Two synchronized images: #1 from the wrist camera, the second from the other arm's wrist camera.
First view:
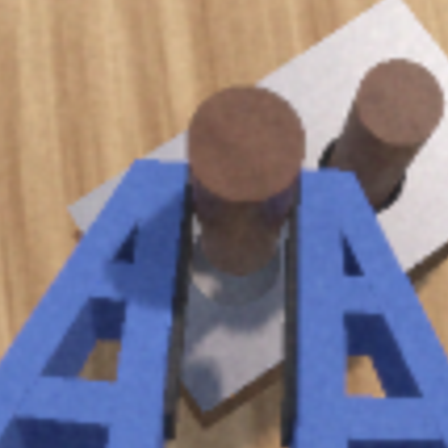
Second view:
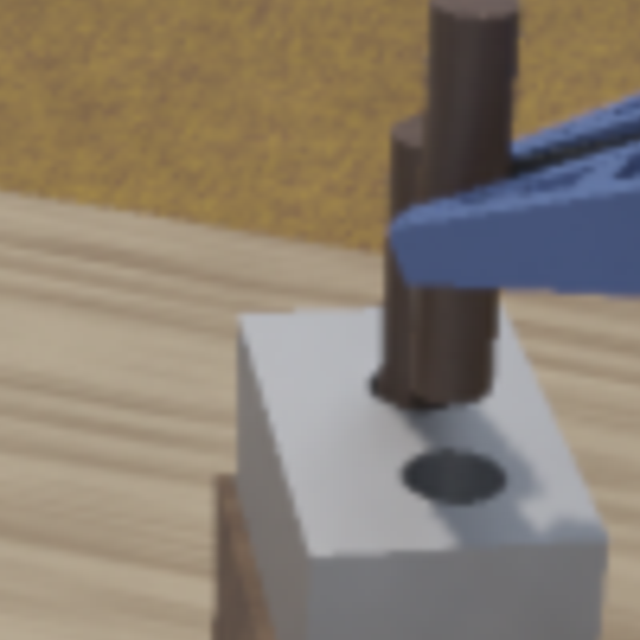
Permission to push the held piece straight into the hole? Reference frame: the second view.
Yes. It's lined up and straight, so guide it straight in.

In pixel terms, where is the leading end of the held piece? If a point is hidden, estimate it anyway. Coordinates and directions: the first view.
(239, 237)

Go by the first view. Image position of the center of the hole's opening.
(235, 260)

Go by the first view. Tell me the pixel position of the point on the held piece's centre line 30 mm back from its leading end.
(243, 172)

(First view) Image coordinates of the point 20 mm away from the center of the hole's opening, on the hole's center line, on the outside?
(236, 230)

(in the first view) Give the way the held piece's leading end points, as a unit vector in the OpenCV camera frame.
[-0.01, 0.33, 0.94]

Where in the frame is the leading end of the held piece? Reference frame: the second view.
(451, 384)

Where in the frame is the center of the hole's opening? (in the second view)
(453, 476)

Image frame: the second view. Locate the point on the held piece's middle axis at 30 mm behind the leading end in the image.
(470, 92)

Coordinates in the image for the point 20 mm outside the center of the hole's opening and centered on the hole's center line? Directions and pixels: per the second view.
(465, 292)

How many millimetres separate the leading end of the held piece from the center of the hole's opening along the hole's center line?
10 mm

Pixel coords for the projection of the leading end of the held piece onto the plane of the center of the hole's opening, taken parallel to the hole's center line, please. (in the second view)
(445, 472)

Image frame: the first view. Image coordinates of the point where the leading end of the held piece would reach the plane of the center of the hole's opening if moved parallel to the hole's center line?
(238, 251)

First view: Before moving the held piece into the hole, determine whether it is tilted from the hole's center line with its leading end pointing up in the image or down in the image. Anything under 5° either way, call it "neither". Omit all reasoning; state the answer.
neither
